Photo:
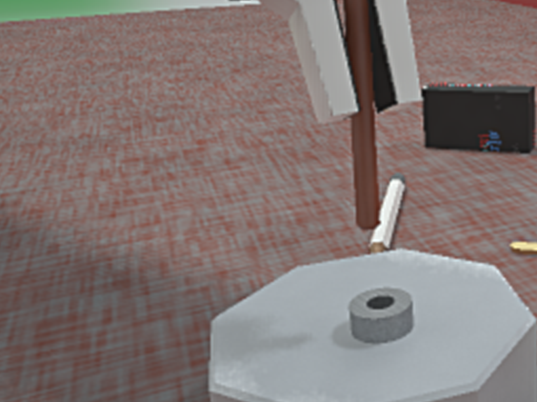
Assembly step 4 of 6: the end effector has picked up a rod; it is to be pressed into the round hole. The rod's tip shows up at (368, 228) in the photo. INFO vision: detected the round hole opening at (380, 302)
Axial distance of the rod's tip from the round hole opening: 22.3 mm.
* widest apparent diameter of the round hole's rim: 29 px
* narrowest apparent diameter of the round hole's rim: 13 px
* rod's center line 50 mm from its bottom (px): (359, 57)
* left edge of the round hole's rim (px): (366, 304)
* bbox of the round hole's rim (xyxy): [366, 295, 395, 309]
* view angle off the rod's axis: 81°
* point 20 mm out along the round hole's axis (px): (374, 240)
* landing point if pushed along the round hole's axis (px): (375, 296)

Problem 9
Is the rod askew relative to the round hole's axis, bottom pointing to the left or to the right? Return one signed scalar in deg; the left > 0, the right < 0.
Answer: 2

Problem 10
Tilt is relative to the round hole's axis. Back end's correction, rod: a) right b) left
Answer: b

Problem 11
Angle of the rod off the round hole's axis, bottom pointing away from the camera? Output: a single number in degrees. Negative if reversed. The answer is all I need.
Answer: -13

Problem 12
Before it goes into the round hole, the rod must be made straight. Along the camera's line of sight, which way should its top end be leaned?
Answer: Toward the camera

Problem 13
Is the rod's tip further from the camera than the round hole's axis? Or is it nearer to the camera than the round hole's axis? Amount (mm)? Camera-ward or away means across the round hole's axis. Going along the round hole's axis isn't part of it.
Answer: further, 4 mm

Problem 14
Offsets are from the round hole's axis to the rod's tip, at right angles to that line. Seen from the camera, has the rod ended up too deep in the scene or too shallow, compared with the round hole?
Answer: Too deep
